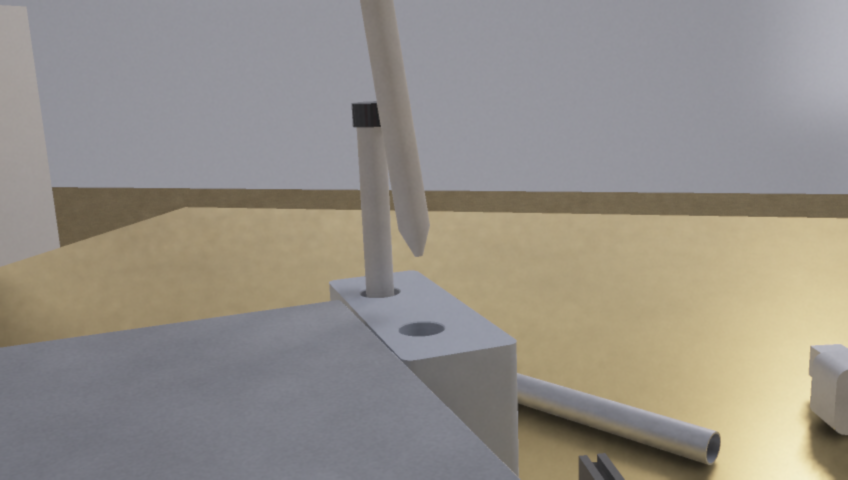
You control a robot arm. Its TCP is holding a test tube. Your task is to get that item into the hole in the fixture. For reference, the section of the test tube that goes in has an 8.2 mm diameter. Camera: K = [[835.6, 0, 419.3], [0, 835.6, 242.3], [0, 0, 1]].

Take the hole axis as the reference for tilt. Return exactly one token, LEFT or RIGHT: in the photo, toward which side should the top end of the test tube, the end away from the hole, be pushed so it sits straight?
RIGHT

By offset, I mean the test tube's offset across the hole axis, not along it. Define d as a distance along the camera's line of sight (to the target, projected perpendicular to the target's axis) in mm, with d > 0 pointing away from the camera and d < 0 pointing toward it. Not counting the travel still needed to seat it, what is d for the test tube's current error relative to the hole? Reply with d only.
7

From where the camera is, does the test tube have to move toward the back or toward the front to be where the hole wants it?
front

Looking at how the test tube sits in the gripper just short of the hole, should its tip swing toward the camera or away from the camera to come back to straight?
Its tip should swing 6° away from the camera.

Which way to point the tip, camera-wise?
Away from the camera.

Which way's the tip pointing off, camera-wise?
Toward the camera.
